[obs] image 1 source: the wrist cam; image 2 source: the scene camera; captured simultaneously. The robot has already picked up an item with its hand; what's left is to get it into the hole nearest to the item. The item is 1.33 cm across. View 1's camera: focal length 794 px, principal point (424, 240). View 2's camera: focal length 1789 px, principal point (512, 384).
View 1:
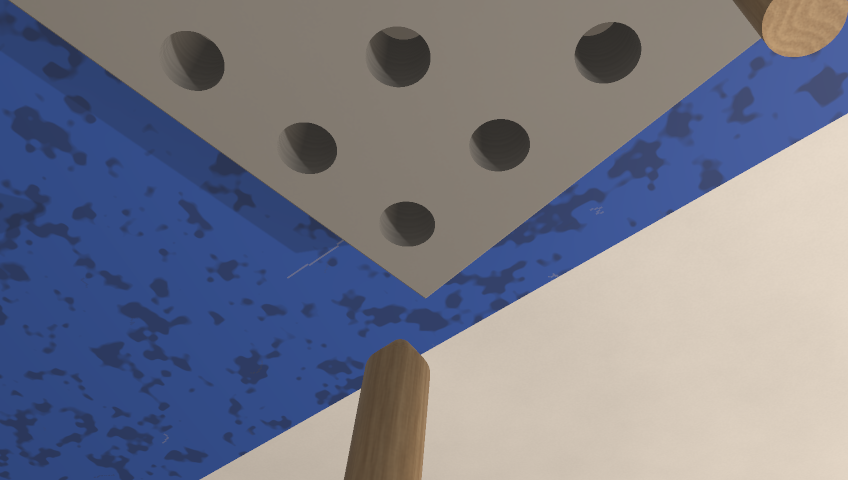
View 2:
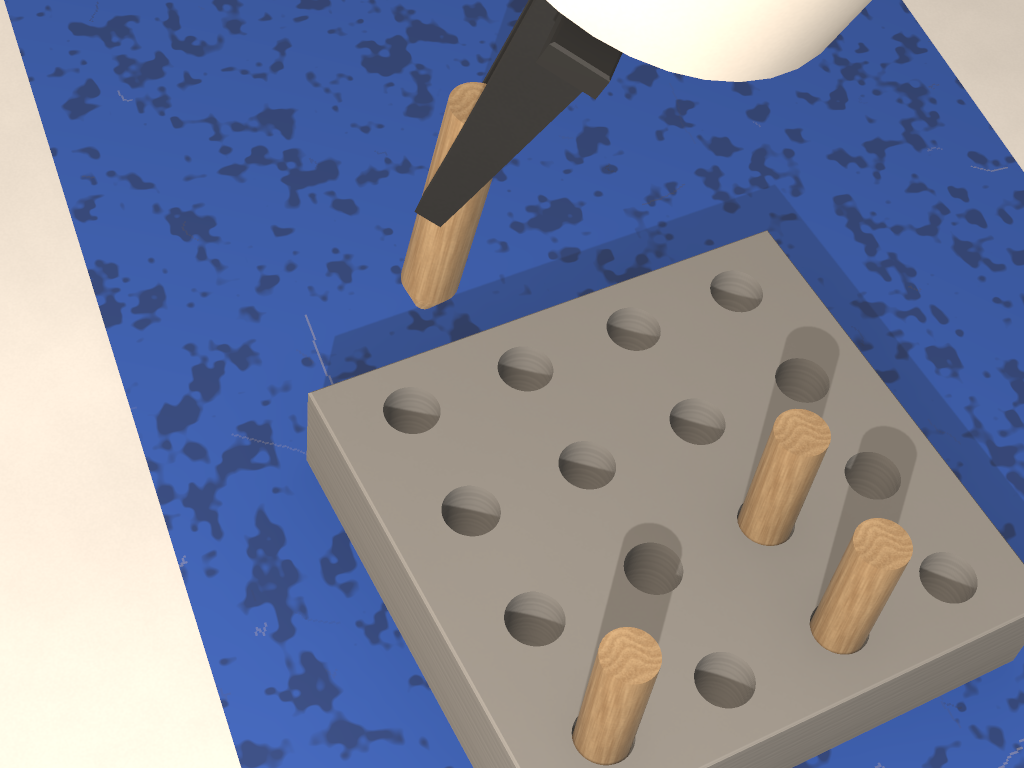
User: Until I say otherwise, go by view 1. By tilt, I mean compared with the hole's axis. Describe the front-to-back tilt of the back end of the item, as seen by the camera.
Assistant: Leaning toward the camera
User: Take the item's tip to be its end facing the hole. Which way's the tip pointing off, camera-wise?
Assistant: Away from the camera.
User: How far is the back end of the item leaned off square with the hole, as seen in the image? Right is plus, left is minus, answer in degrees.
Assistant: -2.8°
